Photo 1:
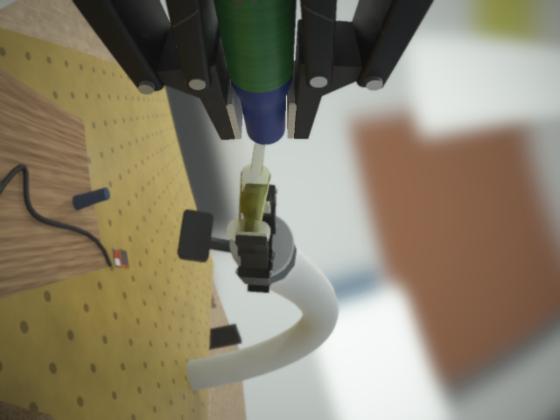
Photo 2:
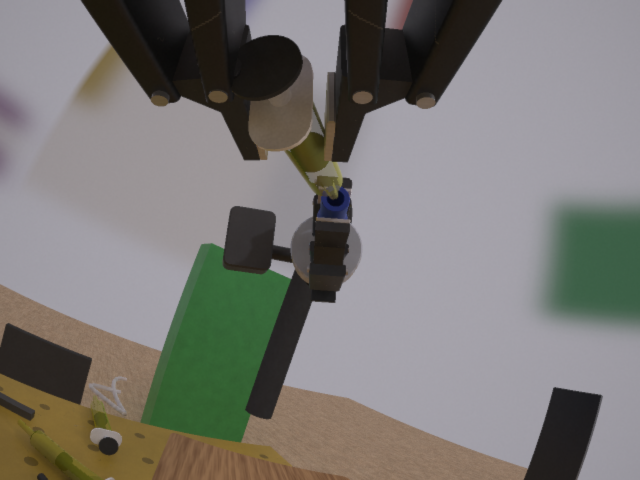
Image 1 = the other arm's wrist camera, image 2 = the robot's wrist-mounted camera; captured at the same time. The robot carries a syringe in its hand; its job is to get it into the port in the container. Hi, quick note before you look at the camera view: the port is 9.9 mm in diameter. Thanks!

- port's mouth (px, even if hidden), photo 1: [265, 128]
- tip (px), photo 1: [259, 145]
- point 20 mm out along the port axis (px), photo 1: [267, 150]
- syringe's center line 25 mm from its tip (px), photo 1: [255, 176]
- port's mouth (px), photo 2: [335, 198]
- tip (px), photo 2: [333, 194]
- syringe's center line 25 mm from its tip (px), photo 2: [325, 179]
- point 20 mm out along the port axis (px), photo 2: [338, 182]
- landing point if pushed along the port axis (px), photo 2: [332, 203]
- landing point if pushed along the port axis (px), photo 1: [257, 131]
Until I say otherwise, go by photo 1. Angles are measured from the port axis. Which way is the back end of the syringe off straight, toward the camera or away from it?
Toward the camera, by 11°.
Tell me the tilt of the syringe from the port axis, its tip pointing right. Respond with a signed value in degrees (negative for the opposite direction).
9
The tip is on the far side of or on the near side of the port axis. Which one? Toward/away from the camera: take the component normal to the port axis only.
near side
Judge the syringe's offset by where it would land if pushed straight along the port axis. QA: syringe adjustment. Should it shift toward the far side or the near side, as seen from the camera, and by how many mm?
Far side, 1 mm
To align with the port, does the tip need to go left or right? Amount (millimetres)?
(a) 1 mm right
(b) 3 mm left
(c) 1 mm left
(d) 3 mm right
d
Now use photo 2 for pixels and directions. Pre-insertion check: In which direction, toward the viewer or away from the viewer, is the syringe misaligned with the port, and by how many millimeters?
Toward the viewer, 3 mm
